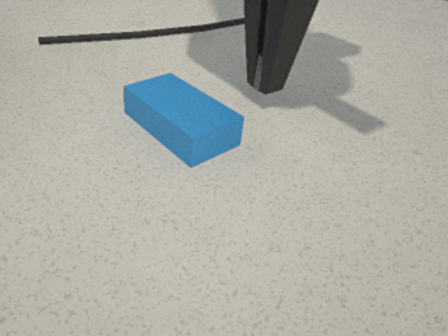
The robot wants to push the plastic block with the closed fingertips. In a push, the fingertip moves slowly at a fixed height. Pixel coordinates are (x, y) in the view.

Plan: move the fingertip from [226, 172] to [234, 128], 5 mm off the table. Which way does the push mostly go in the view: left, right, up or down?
up

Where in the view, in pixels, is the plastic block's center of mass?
[179, 114]

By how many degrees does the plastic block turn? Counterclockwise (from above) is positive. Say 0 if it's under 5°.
26
